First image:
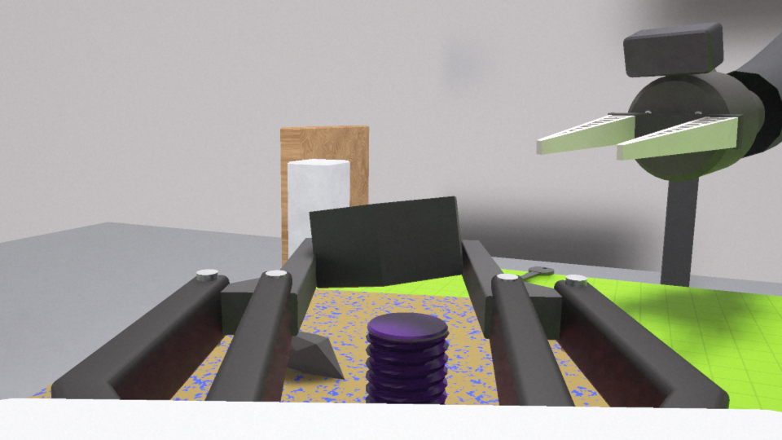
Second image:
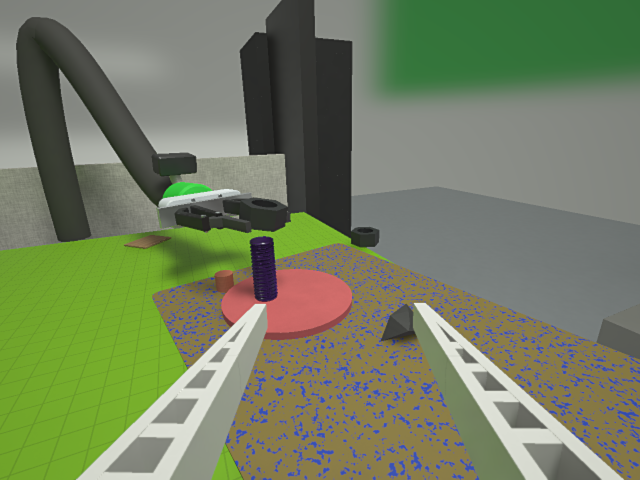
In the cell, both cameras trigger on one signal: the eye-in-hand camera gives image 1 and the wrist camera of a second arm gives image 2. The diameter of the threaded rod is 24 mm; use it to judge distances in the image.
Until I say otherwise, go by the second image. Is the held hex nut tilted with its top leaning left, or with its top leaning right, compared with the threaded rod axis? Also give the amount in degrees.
right, 11 degrees
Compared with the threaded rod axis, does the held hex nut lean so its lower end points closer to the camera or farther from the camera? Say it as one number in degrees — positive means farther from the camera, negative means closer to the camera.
4
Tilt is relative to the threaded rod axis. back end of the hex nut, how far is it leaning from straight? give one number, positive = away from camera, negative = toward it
-4°
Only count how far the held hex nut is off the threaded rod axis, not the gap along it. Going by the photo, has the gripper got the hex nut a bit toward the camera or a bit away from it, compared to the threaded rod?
A bit away from the camera, 4.6 mm.
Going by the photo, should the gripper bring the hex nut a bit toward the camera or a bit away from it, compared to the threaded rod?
A bit toward the camera, 4.6 mm.
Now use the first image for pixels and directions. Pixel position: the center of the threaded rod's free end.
(407, 323)
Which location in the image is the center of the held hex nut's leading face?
(393, 277)
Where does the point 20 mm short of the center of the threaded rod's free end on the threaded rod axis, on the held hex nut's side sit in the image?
(408, 254)
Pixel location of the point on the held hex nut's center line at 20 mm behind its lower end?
(386, 205)
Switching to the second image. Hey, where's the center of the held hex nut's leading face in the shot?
(262, 224)
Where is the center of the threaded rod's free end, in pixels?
(261, 239)
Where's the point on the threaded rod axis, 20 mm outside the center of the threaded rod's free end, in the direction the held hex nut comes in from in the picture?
(259, 219)
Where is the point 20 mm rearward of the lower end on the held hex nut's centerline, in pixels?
(264, 204)
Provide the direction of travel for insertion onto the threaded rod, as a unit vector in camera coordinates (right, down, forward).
[0.02, 0.95, 0.32]
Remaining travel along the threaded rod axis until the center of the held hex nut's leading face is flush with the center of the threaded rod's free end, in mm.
14.1 mm
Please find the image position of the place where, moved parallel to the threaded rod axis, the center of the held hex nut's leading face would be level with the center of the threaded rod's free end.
(263, 238)
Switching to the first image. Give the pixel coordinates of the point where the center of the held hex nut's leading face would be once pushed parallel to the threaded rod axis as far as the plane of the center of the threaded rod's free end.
(393, 326)
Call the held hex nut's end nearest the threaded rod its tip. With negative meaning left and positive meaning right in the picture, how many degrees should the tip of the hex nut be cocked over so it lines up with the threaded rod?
-7°
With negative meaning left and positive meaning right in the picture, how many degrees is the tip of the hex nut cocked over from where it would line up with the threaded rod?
7°
